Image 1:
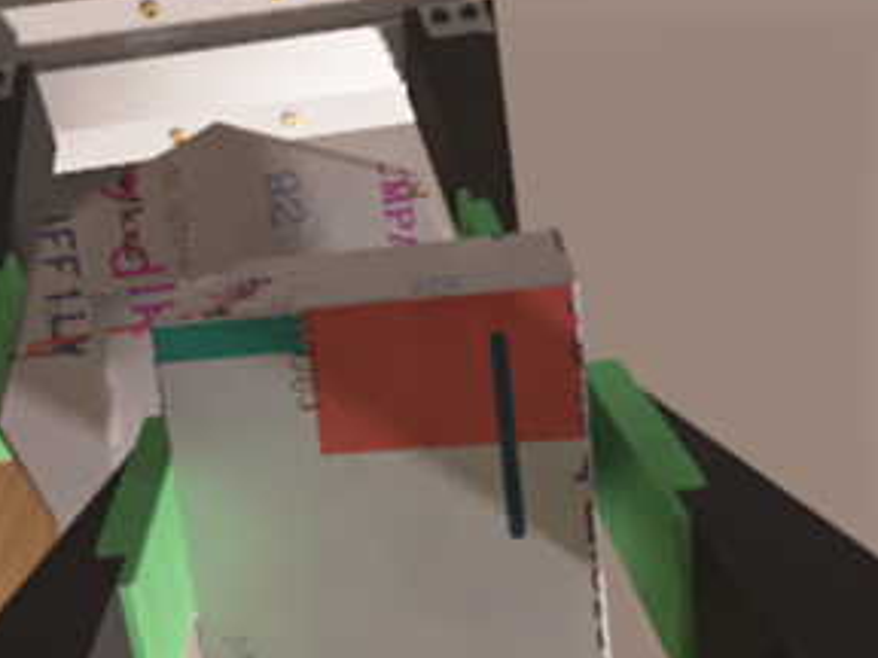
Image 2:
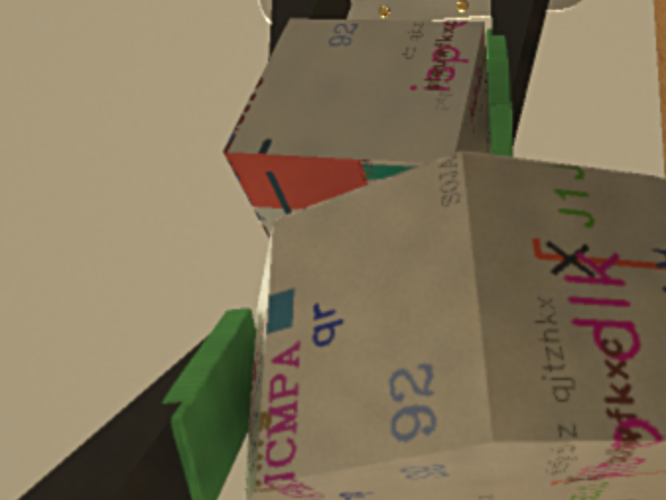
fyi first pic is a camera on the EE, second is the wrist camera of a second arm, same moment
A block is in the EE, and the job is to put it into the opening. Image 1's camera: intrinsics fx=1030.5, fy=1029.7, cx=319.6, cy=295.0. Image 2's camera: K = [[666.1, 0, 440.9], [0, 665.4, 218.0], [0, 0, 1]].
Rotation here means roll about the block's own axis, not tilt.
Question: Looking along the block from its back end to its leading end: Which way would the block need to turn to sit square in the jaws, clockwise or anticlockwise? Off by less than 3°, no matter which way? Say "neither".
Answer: neither
